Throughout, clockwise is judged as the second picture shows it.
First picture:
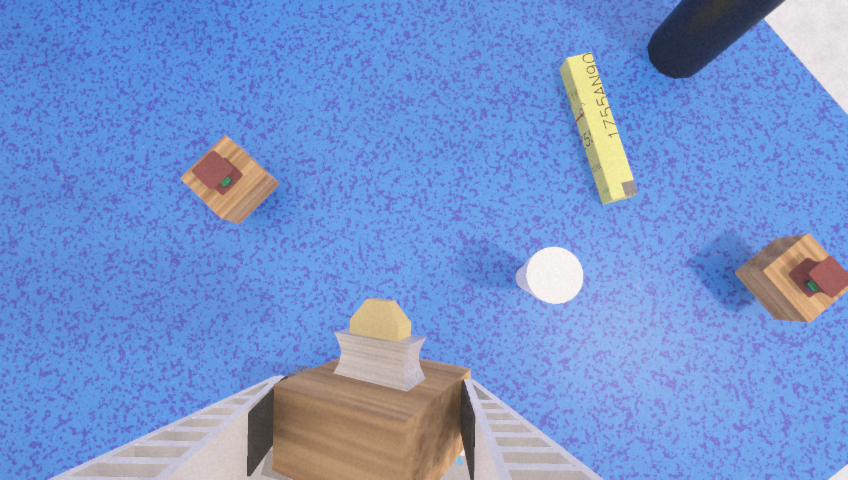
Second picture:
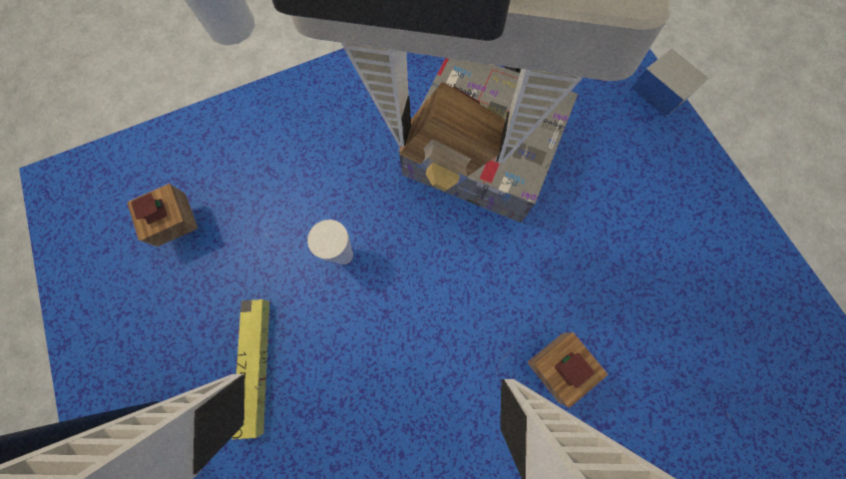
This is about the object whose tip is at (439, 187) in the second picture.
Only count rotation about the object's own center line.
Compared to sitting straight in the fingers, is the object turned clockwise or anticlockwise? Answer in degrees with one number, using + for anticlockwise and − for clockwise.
-29
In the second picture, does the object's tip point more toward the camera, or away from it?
toward
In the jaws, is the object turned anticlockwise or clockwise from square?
clockwise
